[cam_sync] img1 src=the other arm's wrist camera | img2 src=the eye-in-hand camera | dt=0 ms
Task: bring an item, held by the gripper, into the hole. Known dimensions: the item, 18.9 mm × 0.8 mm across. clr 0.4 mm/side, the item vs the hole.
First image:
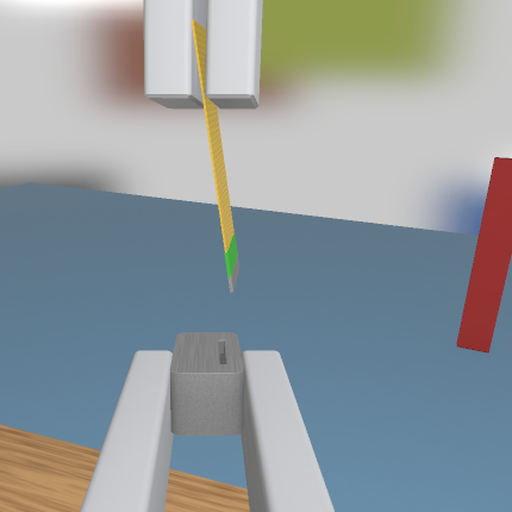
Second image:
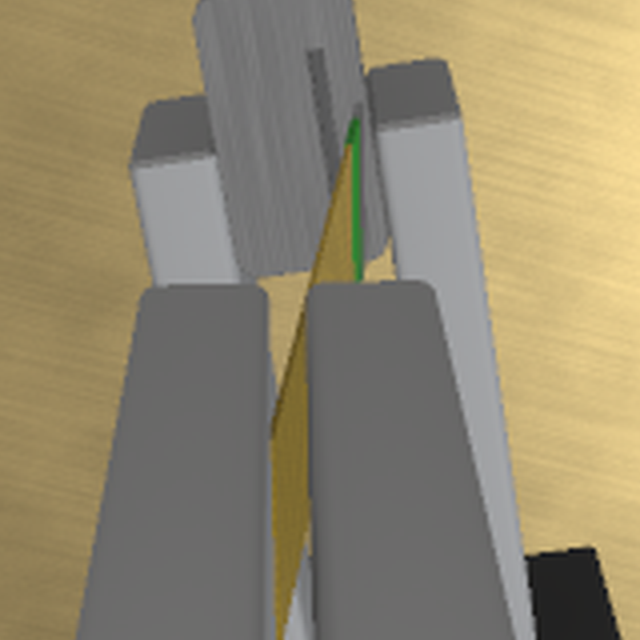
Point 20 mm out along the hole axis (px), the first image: (222, 277)
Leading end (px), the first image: (235, 279)
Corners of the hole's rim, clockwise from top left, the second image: (307, 52), (321, 50), (348, 214), (334, 216)

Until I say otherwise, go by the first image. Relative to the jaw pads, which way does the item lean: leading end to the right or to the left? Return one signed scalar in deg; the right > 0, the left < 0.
9
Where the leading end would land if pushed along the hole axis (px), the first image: (234, 351)
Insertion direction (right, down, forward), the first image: [0.00, 0.98, 0.20]
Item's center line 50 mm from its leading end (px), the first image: (205, 72)

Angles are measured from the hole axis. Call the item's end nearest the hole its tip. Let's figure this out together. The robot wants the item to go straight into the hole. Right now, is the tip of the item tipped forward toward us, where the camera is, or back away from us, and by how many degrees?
Back away from us, 8 degrees.

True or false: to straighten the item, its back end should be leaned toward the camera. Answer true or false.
false

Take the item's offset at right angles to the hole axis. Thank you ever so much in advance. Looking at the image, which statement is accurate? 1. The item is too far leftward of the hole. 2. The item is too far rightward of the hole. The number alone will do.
2

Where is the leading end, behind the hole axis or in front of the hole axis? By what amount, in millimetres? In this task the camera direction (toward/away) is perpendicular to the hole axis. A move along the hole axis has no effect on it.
In front, 0.4 mm
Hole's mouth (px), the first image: (222, 351)
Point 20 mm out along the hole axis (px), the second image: (329, 187)
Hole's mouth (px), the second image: (328, 134)
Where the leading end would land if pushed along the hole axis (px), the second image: (356, 134)
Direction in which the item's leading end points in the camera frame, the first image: [0.15, 0.93, 0.32]
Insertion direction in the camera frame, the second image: [0.03, -0.26, 0.96]
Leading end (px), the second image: (360, 186)

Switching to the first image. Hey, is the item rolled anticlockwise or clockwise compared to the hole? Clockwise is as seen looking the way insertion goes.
Clockwise

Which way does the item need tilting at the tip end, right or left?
Left

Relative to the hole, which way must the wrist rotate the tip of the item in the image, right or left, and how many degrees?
Left, 8 degrees

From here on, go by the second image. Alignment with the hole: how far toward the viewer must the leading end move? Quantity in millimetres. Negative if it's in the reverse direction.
0.2
